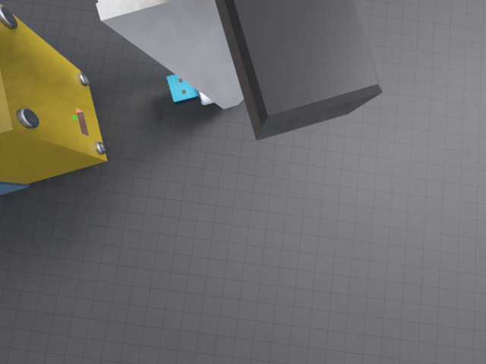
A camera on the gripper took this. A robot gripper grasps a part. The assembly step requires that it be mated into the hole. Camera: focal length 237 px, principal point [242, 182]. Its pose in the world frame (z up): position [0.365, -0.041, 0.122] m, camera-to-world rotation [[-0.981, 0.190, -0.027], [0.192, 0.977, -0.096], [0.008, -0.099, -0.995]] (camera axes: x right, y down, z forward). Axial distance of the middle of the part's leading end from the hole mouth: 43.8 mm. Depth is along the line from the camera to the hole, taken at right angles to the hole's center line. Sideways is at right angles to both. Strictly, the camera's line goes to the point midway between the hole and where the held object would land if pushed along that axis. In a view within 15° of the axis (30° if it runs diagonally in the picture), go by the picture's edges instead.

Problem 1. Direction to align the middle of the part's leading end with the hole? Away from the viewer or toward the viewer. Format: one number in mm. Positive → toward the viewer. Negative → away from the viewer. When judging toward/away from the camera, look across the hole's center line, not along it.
-3.8
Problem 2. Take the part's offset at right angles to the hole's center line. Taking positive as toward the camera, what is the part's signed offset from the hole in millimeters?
+3.8 mm
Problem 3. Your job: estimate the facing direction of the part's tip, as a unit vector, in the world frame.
[0.99, 0.10, 0.06]
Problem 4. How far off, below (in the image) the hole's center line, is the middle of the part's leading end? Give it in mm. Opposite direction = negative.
-2.6
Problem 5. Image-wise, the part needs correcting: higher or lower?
Lower
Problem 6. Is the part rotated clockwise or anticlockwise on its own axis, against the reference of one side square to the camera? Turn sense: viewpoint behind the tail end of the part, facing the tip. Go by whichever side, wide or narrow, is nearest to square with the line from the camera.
Clockwise
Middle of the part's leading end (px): [170, 91]
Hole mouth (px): [82, 122]
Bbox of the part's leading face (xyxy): [165, 76, 175, 105]
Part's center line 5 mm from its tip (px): [181, 88]
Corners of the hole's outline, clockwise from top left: [75, 107], [83, 111], [89, 136], [81, 133]
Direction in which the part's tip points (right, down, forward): [-0.95, 0.28, -0.09]
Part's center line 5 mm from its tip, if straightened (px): [181, 88]
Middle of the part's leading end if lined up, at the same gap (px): [173, 96]
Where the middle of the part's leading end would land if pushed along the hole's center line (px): [75, 117]
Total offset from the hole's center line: 4.6 mm
